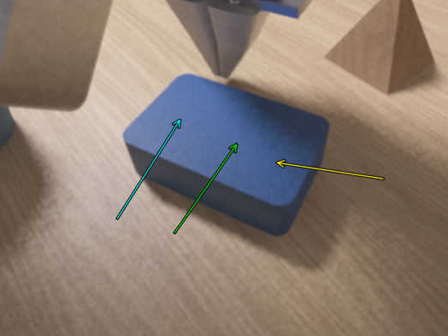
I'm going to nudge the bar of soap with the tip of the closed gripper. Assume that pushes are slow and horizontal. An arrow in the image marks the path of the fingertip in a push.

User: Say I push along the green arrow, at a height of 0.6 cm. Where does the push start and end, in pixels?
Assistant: From (174, 232) to (236, 144)

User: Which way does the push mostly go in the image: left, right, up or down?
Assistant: up

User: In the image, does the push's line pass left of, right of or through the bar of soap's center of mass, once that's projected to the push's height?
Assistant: Through it

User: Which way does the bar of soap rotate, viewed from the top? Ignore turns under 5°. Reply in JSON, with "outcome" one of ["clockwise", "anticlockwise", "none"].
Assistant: {"outcome": "none"}
